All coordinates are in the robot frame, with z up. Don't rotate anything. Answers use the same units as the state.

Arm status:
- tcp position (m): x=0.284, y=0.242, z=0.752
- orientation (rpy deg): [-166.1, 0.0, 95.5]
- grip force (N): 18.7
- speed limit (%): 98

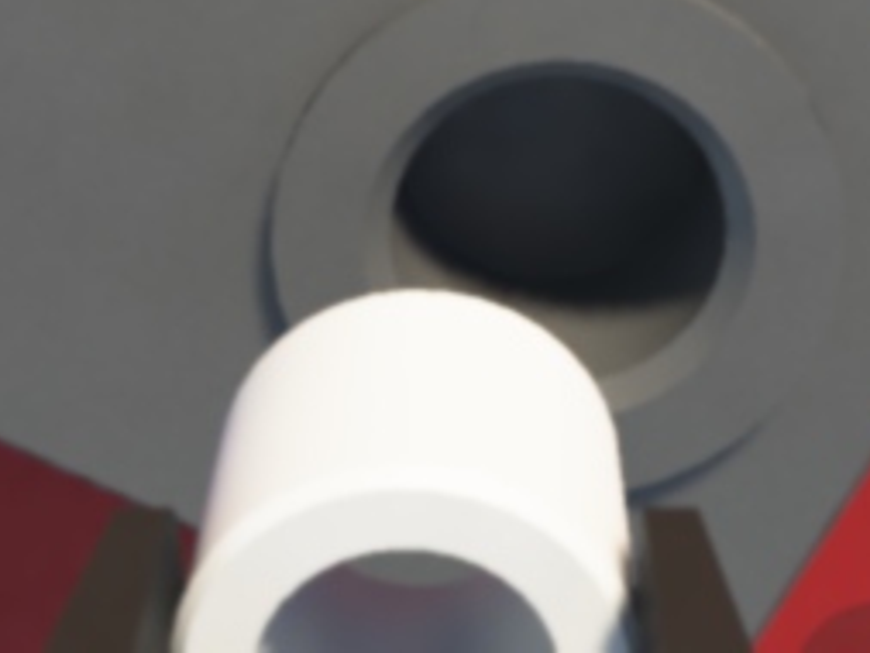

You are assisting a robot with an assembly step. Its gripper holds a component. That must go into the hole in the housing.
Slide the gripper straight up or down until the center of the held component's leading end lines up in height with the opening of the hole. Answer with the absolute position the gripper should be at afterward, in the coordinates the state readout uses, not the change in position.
x=0.284, y=0.242, z=0.732
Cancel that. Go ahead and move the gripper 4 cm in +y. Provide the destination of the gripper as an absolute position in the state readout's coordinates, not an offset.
x=0.284, y=0.282, z=0.752
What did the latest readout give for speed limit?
98%
